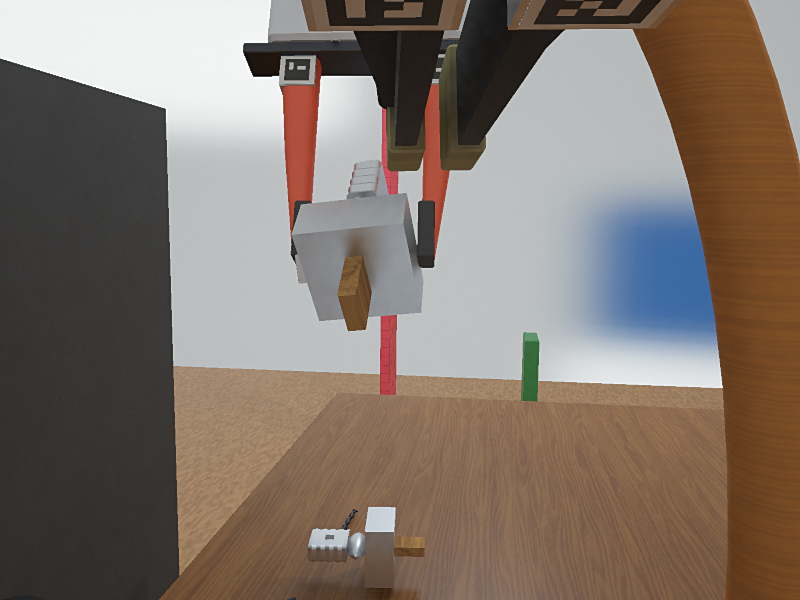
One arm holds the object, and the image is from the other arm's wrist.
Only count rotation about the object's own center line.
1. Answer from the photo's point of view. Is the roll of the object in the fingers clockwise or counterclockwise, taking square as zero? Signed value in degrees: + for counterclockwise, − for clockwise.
8
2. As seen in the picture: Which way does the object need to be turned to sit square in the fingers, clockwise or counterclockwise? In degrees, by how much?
Clockwise, 8°
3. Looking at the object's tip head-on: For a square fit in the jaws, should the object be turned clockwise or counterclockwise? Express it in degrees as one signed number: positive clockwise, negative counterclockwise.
8
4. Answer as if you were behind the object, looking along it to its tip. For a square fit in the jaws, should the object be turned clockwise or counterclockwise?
Counterclockwise
